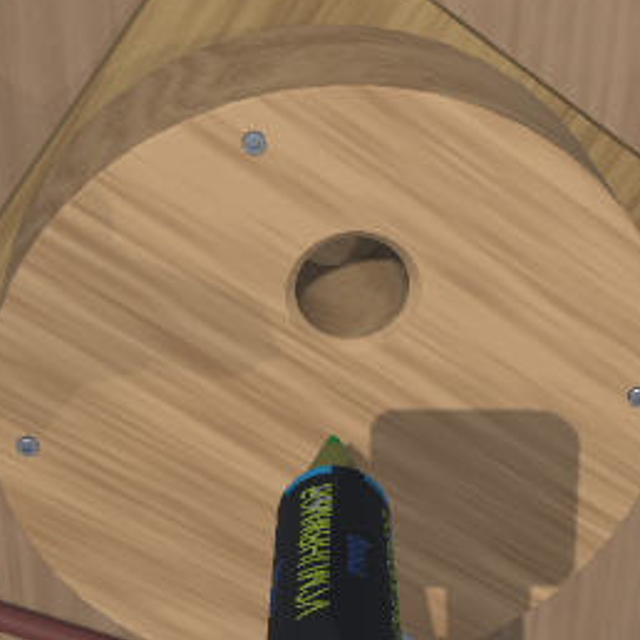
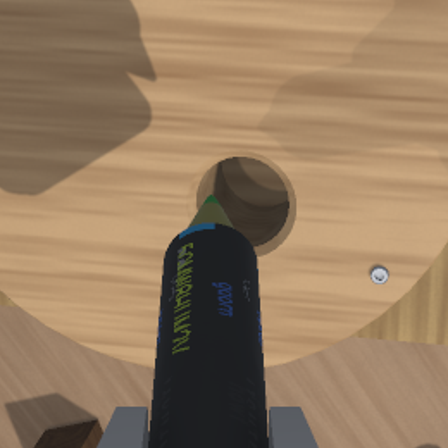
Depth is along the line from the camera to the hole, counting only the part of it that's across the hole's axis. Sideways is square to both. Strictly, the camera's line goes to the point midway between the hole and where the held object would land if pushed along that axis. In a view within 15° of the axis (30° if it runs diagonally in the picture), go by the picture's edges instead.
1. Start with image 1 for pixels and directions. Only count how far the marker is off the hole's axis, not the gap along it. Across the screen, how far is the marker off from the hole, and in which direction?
8.8 mm to the left

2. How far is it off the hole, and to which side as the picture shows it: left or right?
8.8 mm to the left

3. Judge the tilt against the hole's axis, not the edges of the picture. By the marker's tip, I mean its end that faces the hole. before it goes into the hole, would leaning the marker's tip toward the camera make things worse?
no

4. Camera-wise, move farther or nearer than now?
Nearer

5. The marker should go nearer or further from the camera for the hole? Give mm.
Nearer, 8.6 mm.

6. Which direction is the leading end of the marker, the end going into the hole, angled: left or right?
right

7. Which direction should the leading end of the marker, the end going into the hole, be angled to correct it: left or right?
left
